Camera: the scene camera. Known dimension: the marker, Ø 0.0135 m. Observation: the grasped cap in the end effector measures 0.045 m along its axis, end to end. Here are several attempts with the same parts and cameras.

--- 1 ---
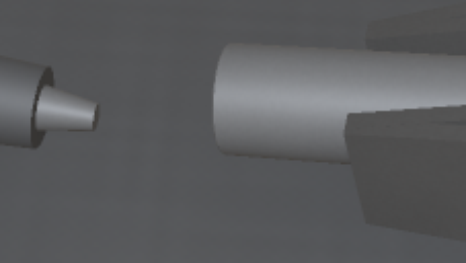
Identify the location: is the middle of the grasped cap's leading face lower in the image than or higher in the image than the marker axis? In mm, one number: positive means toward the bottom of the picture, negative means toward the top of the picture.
-6
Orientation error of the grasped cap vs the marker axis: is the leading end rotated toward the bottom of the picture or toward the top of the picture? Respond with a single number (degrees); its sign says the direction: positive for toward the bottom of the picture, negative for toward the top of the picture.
6

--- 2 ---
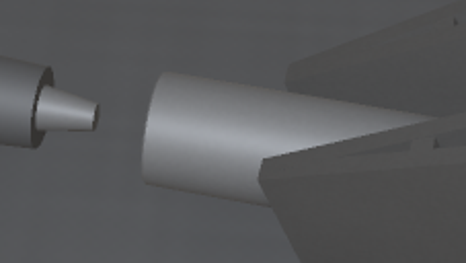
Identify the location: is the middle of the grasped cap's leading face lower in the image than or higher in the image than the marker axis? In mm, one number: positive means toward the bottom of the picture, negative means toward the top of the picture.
0
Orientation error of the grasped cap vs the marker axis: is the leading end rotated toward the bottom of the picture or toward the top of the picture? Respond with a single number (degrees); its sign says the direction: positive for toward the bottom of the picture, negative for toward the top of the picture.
0

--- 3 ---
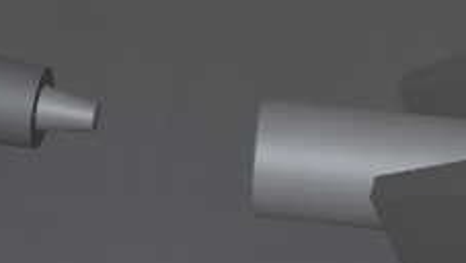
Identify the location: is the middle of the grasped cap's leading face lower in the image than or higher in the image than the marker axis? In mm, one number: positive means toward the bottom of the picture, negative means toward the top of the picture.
2
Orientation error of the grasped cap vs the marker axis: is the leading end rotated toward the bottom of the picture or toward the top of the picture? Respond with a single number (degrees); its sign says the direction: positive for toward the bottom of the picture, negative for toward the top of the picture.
4

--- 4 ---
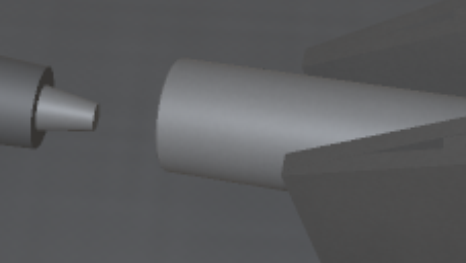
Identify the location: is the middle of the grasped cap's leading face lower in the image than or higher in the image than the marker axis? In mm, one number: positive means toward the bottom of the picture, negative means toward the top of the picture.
-2
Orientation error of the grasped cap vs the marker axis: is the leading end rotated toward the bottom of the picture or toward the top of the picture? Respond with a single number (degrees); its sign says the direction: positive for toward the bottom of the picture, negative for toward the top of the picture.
1

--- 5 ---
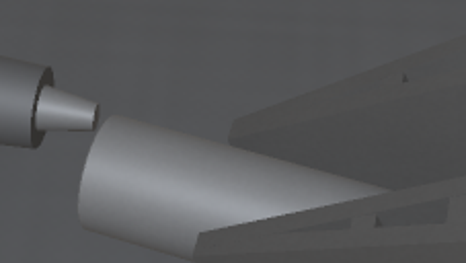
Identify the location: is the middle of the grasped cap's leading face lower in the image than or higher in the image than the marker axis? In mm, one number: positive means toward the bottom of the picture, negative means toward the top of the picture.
7
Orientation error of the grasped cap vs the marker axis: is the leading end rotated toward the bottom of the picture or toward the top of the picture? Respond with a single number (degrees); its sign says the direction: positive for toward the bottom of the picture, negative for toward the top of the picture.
-5

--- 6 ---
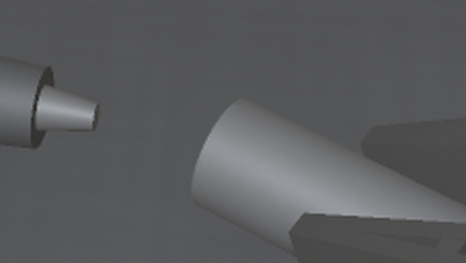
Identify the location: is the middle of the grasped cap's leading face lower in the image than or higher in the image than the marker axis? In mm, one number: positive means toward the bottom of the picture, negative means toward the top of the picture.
2
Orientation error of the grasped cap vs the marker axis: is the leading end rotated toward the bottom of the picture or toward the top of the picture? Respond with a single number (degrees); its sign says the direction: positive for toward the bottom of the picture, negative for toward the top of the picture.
-16

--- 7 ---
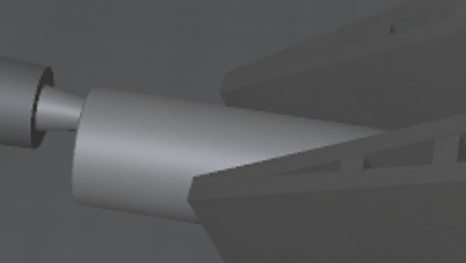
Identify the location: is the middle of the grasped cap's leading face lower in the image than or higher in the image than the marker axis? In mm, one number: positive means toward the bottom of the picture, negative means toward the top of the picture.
4
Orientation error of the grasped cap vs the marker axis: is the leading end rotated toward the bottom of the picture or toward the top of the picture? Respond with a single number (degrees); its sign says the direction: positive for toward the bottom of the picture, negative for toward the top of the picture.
1

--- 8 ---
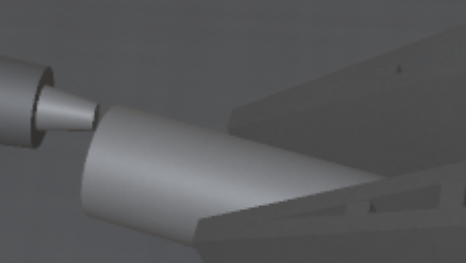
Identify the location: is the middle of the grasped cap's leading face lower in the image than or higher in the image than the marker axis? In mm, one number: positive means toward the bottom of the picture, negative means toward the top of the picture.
6
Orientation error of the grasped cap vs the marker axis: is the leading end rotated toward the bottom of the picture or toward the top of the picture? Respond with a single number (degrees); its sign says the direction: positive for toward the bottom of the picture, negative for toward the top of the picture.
-5
